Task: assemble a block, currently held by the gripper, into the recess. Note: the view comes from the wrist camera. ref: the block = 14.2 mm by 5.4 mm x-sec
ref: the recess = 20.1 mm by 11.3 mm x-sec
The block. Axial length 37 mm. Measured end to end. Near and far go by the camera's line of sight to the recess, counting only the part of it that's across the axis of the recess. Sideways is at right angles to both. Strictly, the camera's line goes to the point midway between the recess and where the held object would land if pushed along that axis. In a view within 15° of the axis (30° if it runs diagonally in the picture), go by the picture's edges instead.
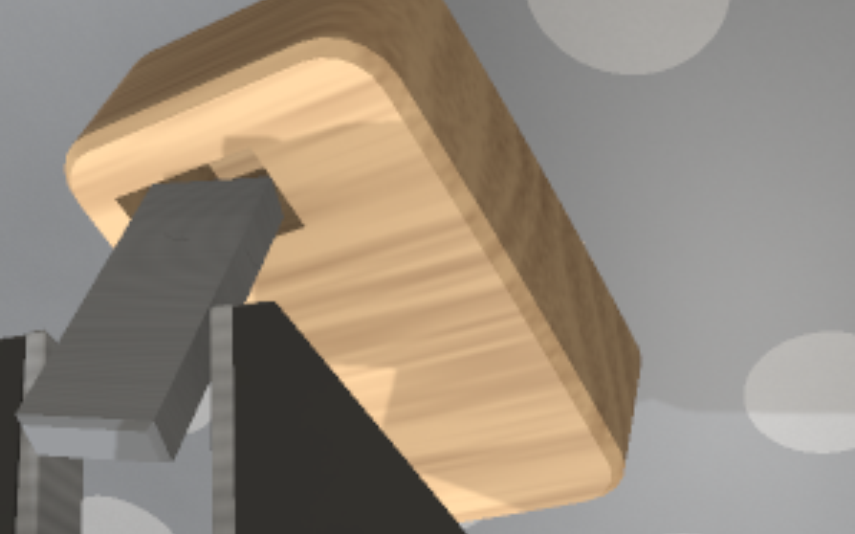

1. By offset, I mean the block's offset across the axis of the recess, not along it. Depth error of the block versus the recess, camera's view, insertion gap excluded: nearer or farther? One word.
nearer
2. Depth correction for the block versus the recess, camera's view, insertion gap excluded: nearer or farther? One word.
farther
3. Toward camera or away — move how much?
3.5 mm away from the camera.
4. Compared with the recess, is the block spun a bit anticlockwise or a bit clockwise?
clockwise
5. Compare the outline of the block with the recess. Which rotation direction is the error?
Clockwise
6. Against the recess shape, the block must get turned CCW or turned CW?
CCW
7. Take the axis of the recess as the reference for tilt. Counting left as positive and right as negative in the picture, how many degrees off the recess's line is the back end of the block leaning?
-2°
